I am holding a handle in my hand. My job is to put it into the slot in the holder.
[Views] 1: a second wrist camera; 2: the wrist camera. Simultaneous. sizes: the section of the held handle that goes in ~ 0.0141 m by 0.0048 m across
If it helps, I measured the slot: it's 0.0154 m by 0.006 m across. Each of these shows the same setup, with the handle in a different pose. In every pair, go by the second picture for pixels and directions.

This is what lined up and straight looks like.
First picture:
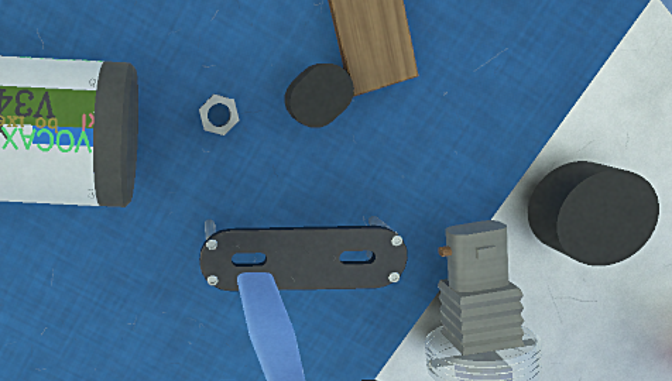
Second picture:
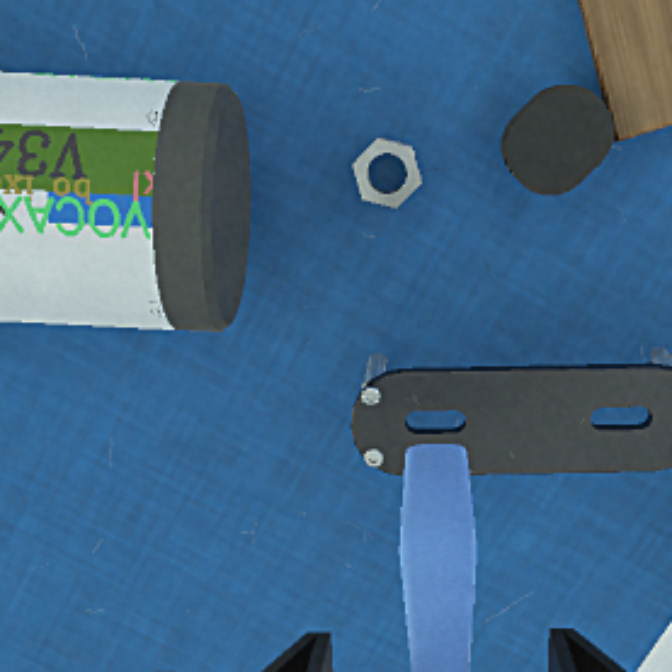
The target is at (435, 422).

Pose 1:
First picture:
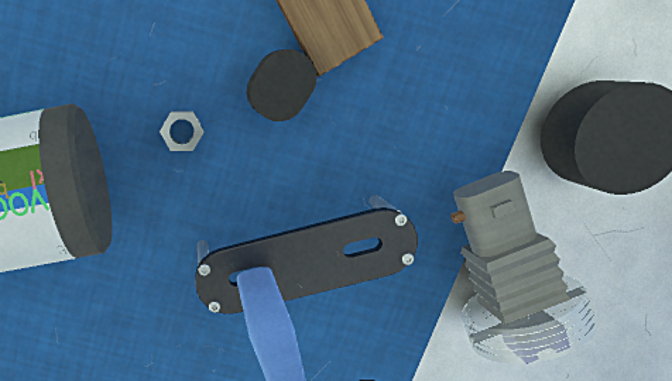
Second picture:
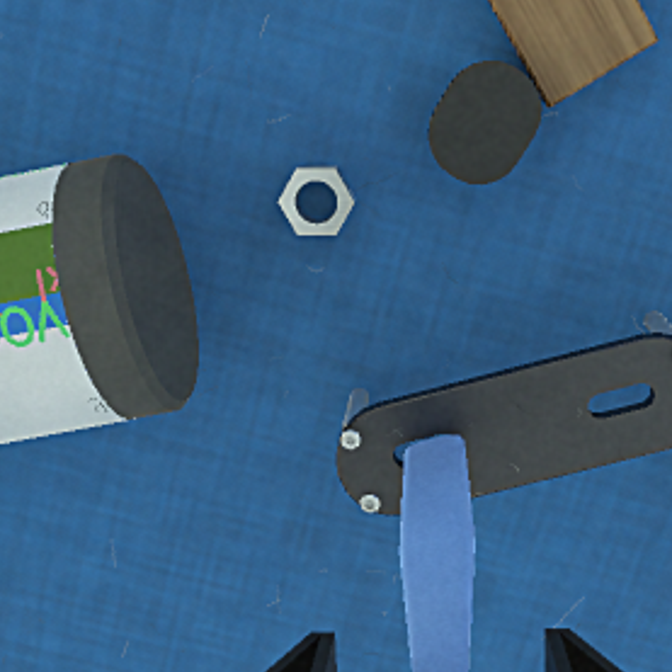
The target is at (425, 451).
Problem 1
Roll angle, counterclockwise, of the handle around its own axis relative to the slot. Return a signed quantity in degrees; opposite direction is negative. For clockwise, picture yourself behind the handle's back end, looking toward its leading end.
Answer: 0.0

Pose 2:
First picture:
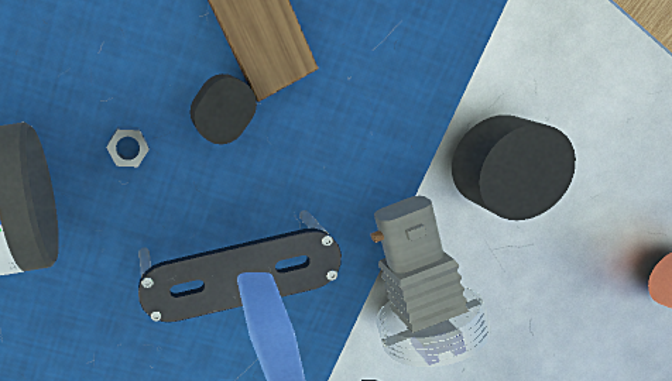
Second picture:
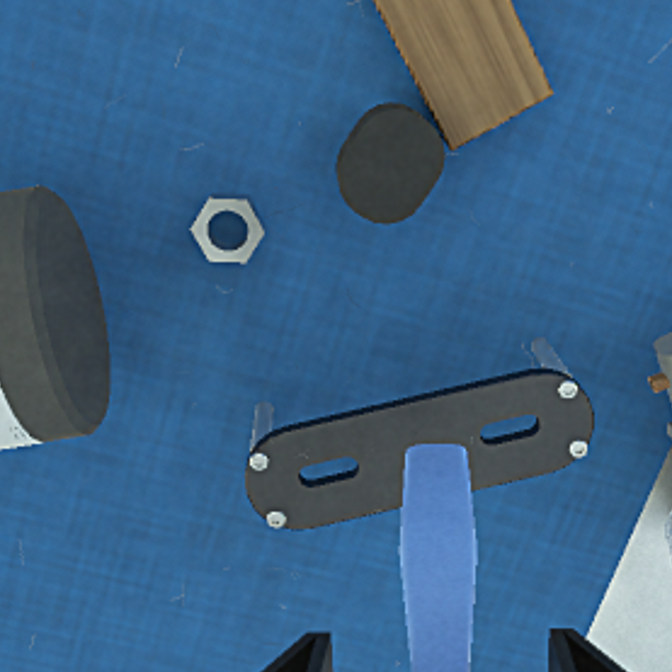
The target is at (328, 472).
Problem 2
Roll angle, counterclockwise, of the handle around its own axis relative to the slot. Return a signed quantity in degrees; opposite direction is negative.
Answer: -10.8

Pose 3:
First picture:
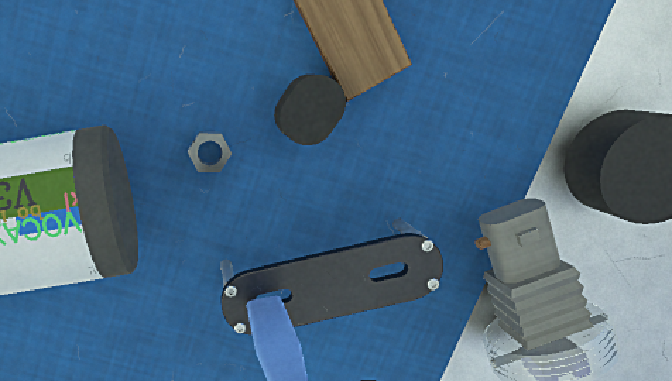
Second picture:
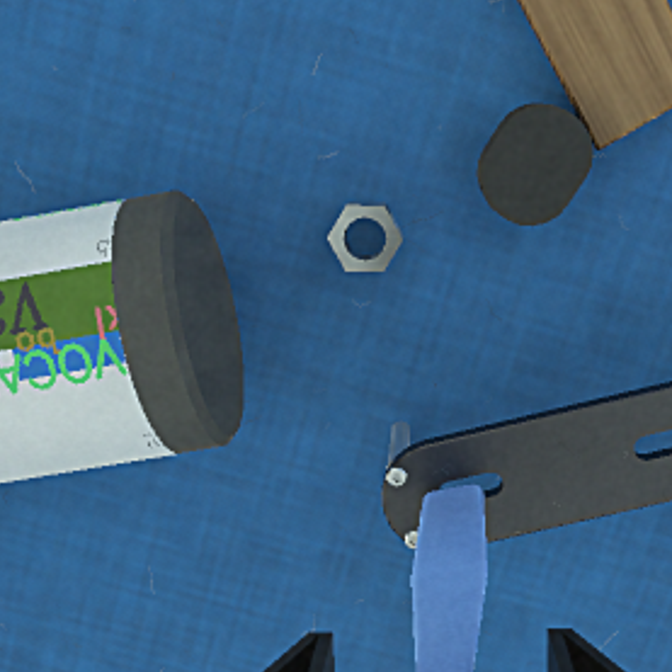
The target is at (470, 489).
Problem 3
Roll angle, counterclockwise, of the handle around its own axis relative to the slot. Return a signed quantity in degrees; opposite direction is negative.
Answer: -2.6

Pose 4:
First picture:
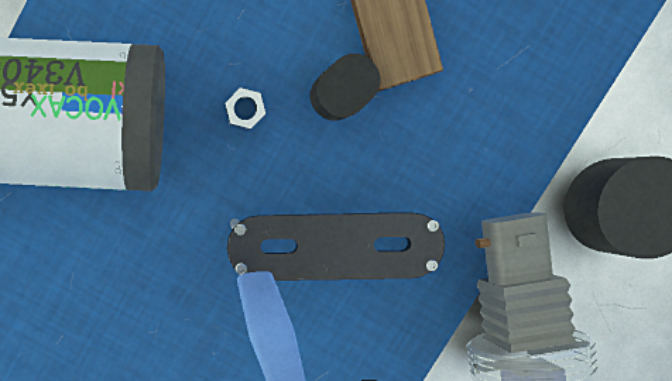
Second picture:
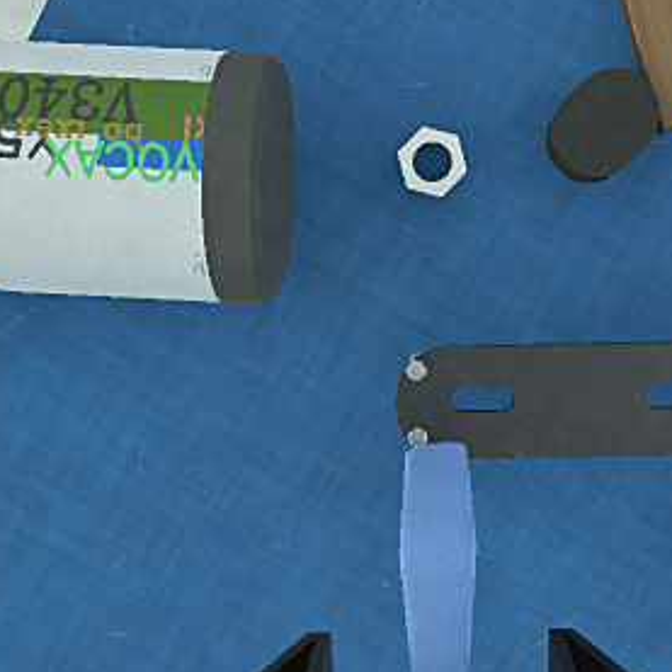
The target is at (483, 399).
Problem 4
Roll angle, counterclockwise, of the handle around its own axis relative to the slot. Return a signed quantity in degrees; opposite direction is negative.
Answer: +6.2
